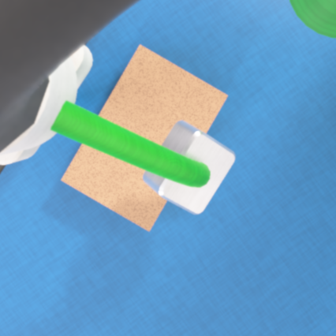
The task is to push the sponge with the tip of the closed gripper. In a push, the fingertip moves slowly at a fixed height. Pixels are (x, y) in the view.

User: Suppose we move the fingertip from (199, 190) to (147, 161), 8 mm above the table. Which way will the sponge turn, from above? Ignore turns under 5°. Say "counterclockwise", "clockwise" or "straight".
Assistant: clockwise
